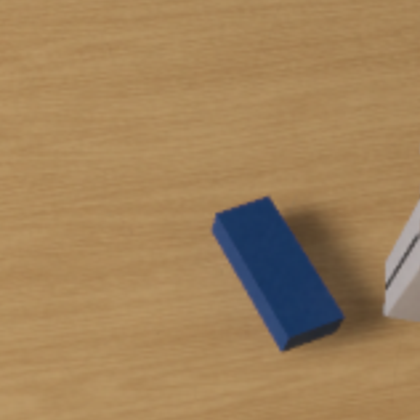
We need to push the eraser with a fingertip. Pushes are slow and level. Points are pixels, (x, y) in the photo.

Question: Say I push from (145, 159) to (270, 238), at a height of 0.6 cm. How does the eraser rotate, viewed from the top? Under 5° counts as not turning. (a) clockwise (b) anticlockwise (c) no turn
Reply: a
